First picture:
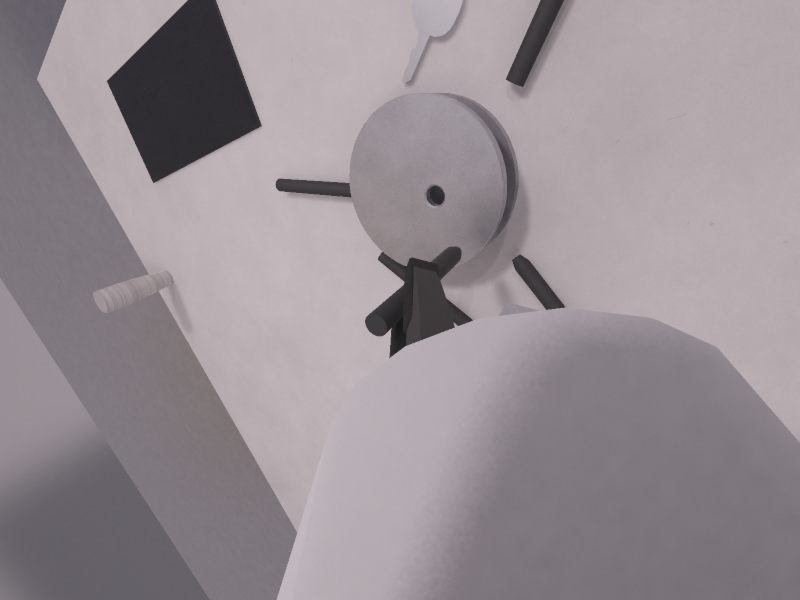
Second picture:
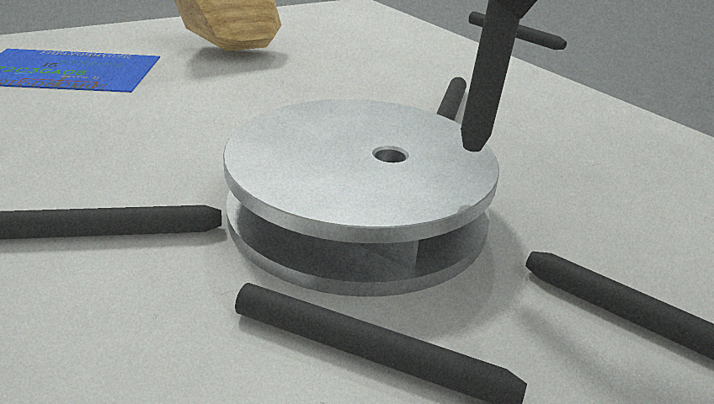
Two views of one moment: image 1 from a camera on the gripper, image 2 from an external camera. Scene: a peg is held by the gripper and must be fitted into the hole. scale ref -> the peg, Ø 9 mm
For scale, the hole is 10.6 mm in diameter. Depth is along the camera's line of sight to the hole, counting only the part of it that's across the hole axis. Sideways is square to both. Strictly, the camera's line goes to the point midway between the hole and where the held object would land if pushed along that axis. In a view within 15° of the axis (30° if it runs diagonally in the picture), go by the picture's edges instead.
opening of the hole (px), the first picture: (434, 196)
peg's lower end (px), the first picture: (456, 251)
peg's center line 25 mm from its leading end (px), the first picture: (436, 270)
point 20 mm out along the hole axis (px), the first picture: (416, 204)
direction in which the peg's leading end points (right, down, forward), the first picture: [0.47, -0.42, 0.78]
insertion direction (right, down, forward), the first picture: [0.51, -0.39, 0.77]
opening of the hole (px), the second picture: (390, 153)
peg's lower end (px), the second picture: (472, 147)
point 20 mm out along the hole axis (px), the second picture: (395, 98)
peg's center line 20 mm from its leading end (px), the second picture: (486, 84)
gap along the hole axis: 13.7 mm
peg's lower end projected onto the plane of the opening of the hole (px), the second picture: (465, 187)
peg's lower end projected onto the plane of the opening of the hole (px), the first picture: (467, 243)

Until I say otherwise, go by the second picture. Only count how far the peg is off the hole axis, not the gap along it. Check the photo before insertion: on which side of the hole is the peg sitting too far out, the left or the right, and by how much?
The right, 25.1 mm

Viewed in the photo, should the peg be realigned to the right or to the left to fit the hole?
Left

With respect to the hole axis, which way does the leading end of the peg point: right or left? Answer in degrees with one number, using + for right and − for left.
-3

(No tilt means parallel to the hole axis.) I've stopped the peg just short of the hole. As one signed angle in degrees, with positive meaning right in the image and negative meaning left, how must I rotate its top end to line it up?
-3°

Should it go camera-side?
No.

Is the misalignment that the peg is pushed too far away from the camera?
No
